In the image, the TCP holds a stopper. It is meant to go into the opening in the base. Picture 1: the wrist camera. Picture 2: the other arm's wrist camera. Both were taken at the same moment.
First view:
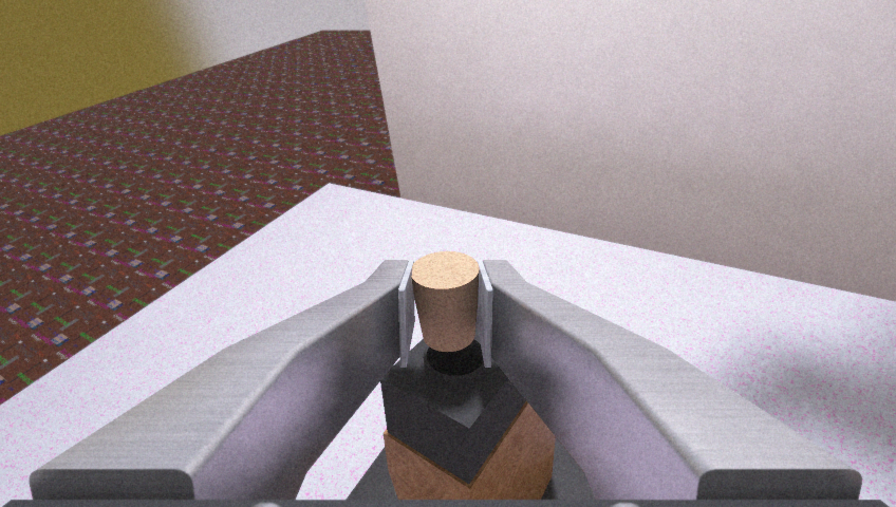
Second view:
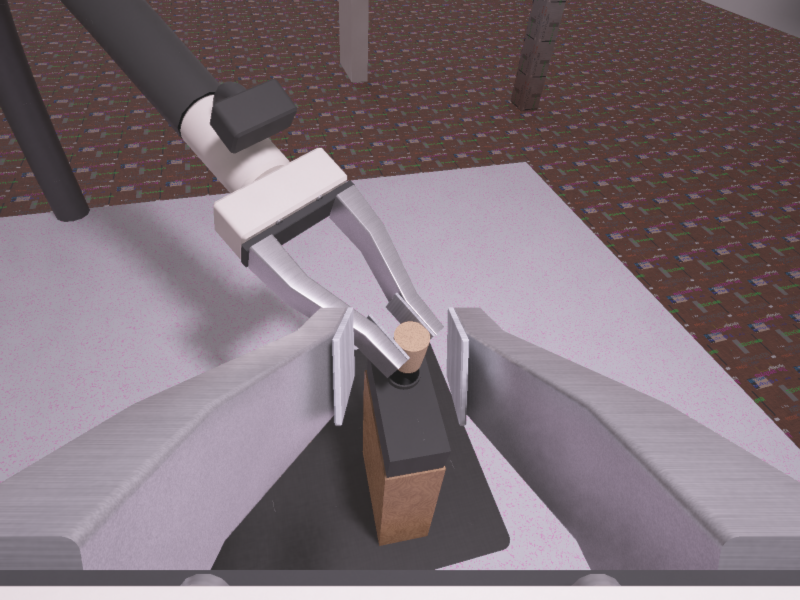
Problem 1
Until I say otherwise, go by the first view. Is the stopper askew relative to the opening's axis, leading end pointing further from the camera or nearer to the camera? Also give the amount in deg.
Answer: 1 deg further
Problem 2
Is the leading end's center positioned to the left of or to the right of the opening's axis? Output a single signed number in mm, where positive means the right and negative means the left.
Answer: -2
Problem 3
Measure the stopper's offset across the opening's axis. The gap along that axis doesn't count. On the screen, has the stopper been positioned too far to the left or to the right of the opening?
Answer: It has been positioned too far to the left.
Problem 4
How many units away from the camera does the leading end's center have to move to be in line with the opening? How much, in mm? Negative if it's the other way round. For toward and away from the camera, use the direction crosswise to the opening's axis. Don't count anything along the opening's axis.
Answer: 0
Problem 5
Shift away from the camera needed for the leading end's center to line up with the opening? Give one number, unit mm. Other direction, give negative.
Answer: 0
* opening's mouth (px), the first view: [455, 354]
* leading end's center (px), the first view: [448, 333]
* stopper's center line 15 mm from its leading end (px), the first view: [446, 301]
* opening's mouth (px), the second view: [403, 370]
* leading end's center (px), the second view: [407, 360]
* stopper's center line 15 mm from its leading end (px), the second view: [409, 348]
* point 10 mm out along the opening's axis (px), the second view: [404, 363]
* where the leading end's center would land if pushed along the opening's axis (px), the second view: [405, 368]
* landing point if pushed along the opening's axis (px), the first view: [449, 354]
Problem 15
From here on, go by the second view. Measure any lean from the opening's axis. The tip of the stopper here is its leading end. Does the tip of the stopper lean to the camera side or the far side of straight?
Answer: It leans to the camera side, by 2°.
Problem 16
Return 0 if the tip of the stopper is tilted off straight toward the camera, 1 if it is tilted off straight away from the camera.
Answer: 0
